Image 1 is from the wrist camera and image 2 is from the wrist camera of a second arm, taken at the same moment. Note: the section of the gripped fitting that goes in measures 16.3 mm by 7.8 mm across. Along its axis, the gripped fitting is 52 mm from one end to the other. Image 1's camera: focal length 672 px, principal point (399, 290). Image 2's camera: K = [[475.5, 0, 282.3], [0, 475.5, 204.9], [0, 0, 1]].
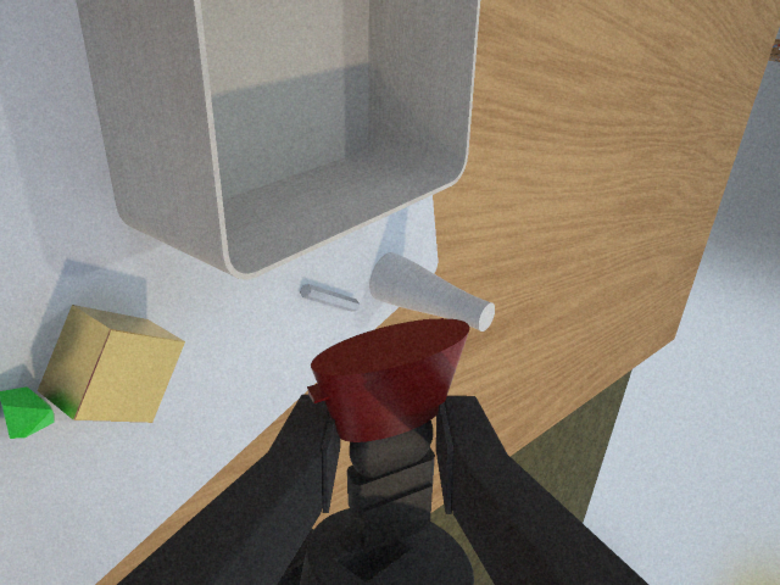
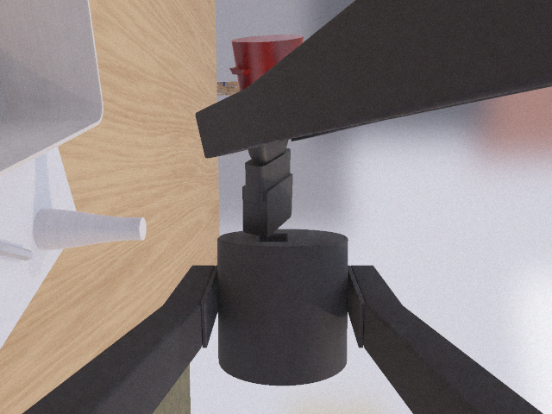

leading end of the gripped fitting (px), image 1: (390, 528)
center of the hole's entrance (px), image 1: (375, 553)
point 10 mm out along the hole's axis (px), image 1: (384, 514)
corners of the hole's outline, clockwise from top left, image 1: (337, 559), (384, 528), (411, 547), (365, 580)
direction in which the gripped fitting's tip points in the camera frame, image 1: [-0.02, 0.84, 0.54]
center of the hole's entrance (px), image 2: (271, 237)
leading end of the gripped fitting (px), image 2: (268, 224)
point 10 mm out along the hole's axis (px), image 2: (271, 202)
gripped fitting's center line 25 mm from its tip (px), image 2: (269, 142)
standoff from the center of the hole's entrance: 3.0 mm
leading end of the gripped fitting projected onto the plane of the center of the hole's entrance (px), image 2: (268, 234)
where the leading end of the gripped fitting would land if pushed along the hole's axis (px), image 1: (387, 538)
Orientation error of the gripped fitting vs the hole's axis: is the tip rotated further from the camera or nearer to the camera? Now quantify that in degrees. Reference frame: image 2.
19.5° further
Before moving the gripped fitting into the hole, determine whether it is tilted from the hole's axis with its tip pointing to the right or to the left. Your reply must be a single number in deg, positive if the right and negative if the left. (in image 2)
-0.8
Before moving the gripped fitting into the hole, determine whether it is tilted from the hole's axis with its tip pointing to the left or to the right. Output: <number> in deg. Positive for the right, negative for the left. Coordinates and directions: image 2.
-0.8
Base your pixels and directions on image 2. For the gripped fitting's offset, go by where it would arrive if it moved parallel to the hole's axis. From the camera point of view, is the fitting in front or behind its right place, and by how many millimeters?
Behind, 6.1 mm
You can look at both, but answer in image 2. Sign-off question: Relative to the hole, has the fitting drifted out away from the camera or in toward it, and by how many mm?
Out away from the camera, 6.1 mm
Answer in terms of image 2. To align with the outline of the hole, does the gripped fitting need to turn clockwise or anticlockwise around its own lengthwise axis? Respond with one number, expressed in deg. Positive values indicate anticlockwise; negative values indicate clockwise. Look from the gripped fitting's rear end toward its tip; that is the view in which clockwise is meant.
25.5
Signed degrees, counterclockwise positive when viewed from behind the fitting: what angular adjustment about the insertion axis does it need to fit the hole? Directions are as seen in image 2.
+25.5
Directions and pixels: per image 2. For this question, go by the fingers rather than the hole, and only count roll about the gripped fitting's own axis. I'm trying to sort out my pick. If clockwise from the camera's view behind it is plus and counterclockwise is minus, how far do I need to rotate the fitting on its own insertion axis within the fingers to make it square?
25.7°
